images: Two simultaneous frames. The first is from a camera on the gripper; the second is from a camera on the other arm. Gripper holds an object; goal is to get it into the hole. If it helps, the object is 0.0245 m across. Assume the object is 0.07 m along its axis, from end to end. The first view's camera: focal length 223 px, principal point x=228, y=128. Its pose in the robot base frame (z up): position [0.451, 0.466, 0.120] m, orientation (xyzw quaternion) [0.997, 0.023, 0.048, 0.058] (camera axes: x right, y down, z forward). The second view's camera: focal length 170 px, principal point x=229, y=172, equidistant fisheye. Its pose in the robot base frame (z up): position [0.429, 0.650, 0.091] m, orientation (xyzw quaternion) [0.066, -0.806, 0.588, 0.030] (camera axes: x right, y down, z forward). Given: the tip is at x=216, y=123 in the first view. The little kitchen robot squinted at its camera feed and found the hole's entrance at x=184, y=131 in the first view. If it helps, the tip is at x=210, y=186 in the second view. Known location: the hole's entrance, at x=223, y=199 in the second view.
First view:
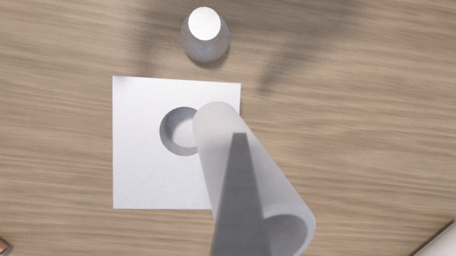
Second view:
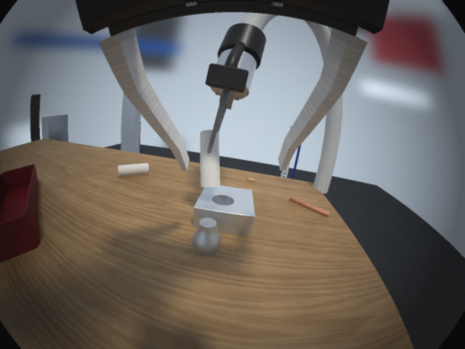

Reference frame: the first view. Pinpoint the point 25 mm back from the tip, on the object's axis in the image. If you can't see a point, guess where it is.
x=227, y=148
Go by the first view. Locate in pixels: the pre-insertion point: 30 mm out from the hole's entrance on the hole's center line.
x=178, y=140
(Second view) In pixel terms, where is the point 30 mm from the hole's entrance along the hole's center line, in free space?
x=225, y=179
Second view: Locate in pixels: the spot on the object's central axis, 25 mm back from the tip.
x=209, y=166
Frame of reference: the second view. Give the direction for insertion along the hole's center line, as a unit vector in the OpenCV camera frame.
[-0.13, 0.94, 0.31]
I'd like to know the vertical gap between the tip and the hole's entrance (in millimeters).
19.9
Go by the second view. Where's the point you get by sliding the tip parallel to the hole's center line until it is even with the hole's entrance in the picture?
x=209, y=200
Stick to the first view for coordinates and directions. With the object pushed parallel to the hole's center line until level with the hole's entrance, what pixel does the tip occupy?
x=214, y=120
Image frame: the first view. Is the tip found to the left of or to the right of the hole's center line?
right
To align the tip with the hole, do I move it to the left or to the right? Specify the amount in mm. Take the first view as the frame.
17.9 mm left
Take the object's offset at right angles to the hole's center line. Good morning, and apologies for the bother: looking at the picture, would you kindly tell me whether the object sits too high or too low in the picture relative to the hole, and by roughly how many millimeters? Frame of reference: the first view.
Too high, by 6.6 mm
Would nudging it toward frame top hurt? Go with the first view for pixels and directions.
Yes
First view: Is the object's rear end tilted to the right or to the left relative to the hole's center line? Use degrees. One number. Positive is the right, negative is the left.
9
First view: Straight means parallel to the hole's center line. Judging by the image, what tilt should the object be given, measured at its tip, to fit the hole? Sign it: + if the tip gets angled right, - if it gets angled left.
9°
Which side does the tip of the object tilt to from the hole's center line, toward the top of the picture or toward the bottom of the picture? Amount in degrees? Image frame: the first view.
19 degrees up
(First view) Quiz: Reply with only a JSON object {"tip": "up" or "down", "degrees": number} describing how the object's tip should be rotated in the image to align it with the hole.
{"tip": "down", "degrees": 19}
